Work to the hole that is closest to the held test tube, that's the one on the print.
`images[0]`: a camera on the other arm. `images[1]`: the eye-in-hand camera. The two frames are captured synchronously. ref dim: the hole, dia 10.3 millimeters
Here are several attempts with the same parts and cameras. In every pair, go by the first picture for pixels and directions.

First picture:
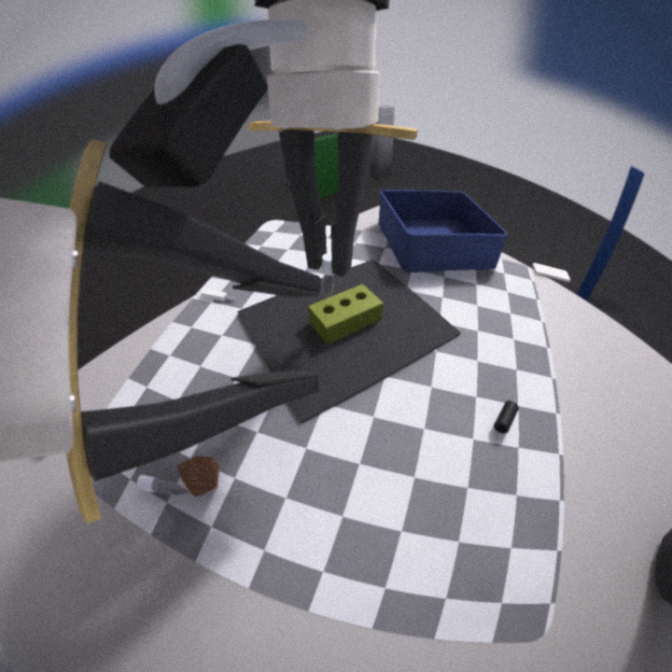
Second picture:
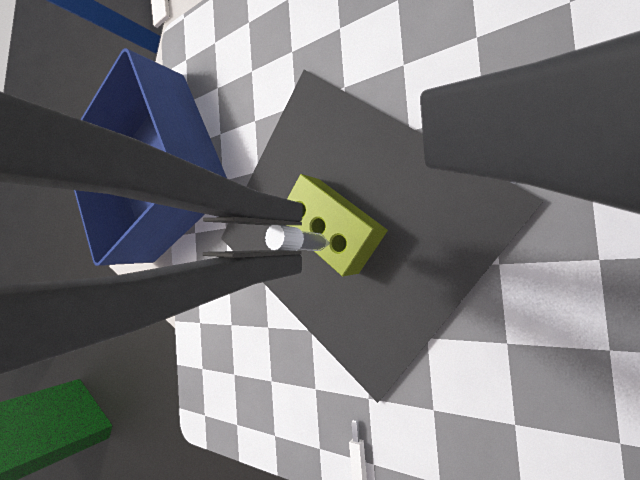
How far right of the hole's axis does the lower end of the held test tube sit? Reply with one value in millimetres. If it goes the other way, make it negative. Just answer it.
-1
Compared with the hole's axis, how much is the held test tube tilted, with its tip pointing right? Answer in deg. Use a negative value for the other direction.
-5
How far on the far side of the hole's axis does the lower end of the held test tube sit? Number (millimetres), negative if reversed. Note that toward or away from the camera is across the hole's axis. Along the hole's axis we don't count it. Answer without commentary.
-2
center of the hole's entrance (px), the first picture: [328, 309]
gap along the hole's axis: 15 mm

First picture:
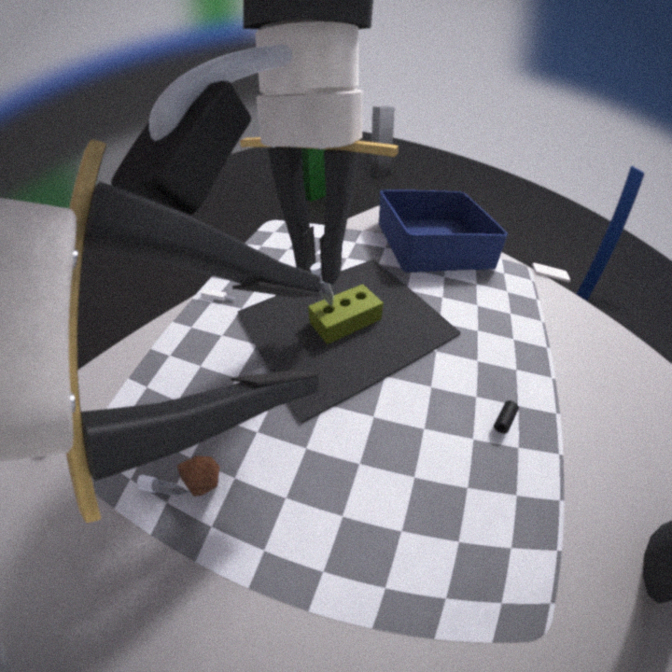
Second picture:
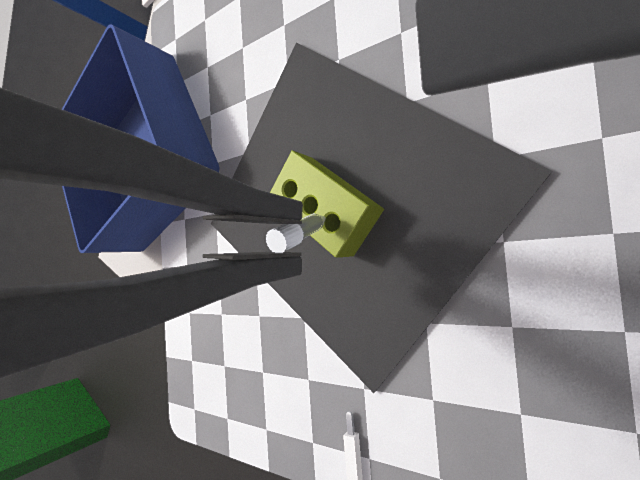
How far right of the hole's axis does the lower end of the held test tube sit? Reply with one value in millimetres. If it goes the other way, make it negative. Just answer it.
+4
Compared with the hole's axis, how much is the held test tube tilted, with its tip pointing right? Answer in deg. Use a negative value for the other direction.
+16
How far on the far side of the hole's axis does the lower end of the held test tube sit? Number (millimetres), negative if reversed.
+2
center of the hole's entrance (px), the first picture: [328, 309]
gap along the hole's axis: 3 mm

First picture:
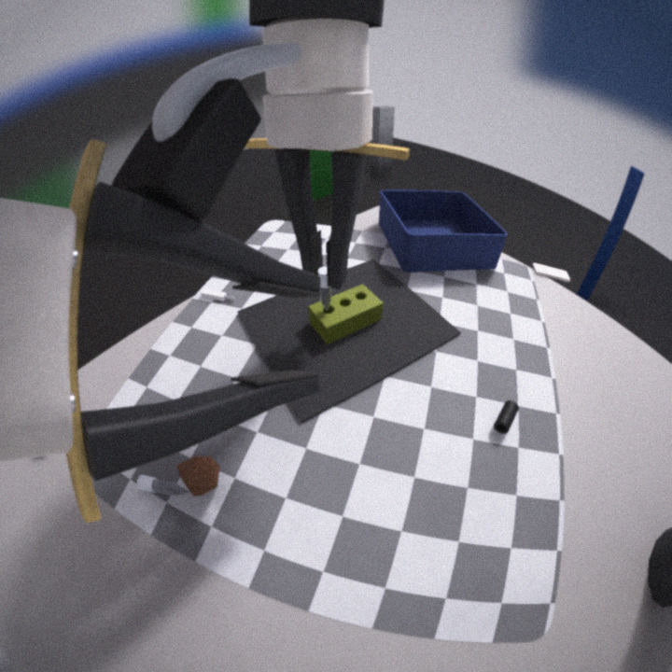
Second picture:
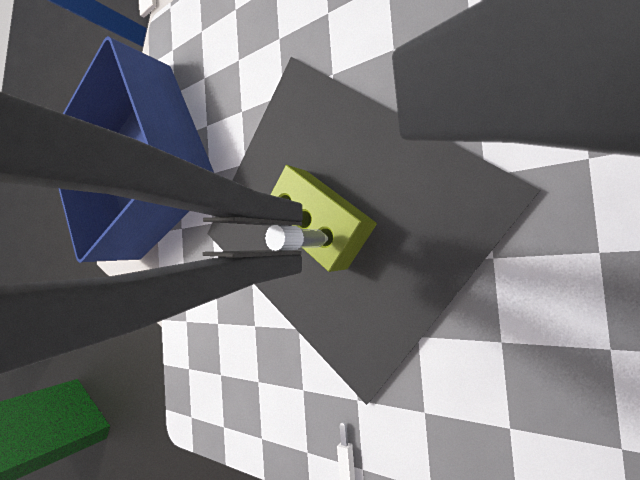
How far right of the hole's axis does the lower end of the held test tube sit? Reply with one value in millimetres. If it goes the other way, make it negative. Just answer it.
-2
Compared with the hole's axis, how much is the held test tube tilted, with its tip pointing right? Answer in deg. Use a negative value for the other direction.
-1
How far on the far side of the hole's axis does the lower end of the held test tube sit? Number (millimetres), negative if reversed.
-2
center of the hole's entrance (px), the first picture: [328, 309]
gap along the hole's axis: 1 mm

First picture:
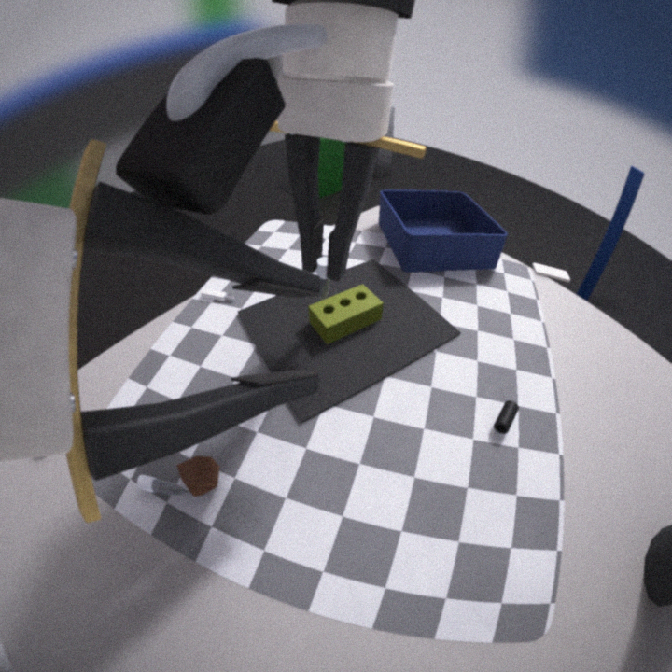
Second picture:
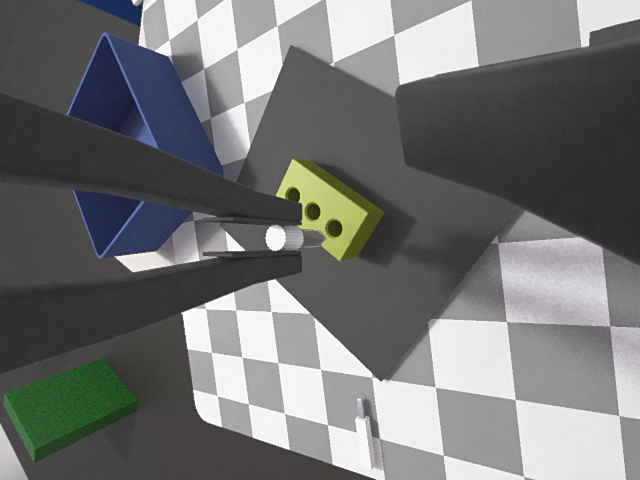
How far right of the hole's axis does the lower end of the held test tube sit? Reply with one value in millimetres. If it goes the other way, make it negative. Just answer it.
-5
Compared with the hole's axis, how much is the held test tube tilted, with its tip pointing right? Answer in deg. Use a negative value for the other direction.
-5
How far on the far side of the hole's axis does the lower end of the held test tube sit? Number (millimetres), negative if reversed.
+1
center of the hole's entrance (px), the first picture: [328, 309]
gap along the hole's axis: 11 mm

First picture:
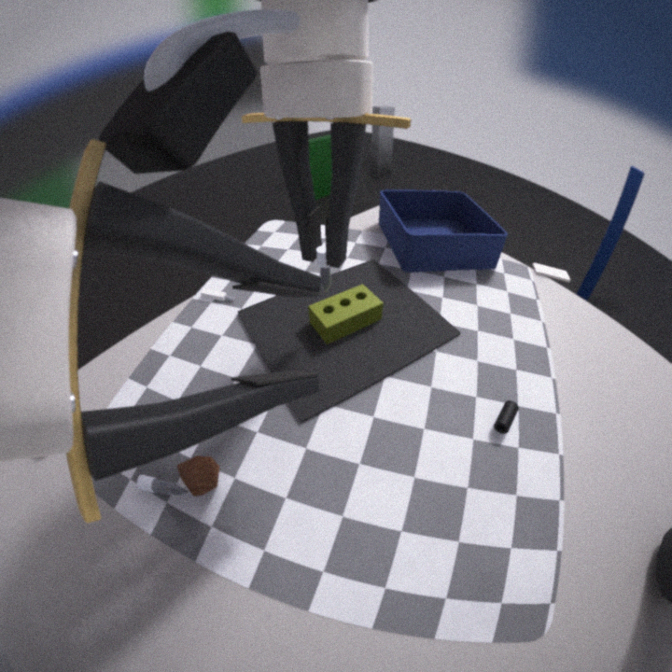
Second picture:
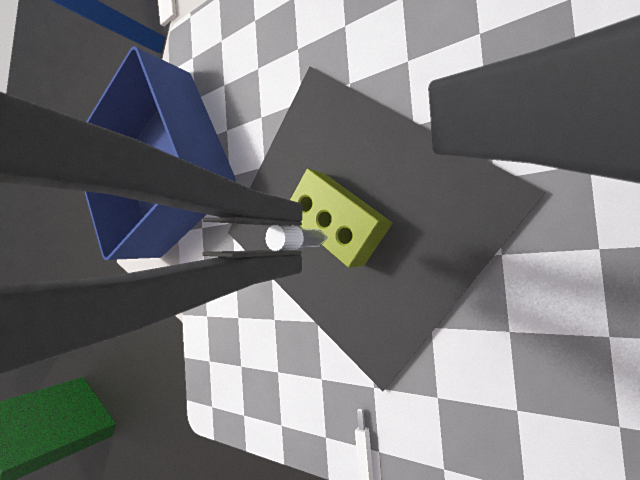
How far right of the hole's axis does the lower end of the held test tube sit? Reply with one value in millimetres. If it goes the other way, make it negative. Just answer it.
-1
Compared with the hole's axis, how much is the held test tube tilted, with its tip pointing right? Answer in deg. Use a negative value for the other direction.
0
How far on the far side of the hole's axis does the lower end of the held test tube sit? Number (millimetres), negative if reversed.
+1
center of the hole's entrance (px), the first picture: [328, 309]
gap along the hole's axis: 21 mm
